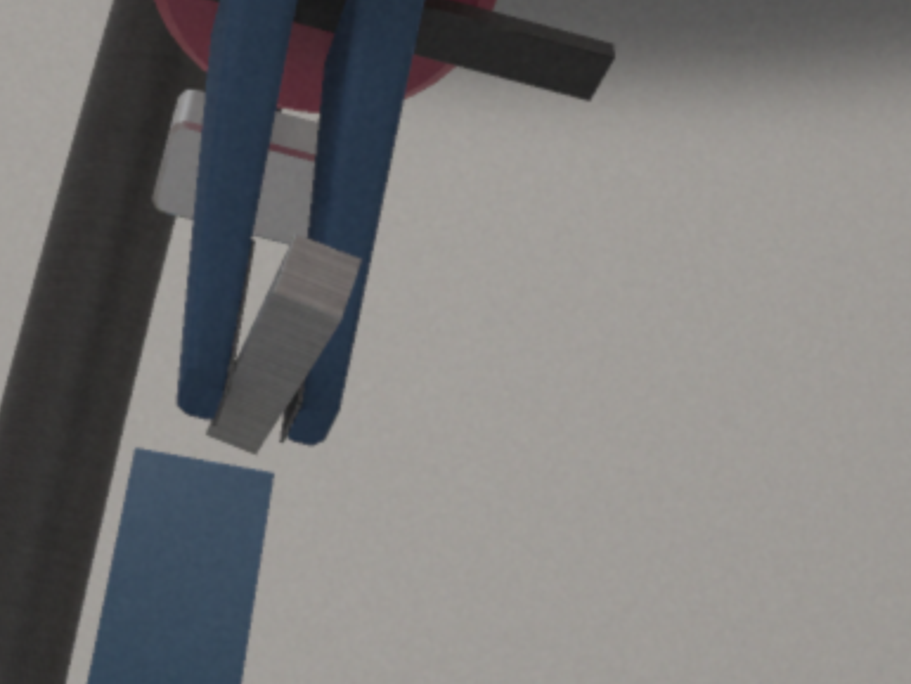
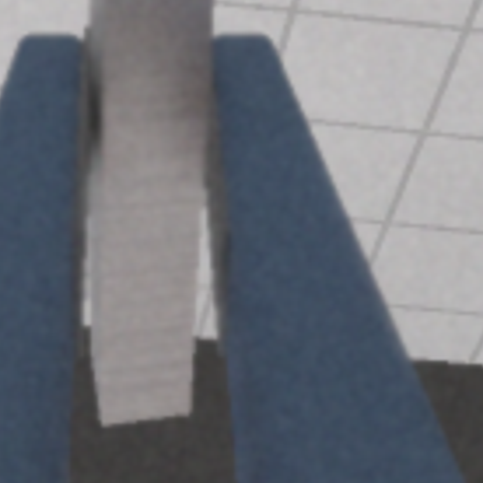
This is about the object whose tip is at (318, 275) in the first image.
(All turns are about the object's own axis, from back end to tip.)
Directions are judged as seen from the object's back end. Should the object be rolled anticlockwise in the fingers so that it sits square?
no
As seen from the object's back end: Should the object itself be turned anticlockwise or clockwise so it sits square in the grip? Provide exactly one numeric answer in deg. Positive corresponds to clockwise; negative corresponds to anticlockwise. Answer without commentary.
8
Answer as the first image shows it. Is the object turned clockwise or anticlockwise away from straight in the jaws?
clockwise
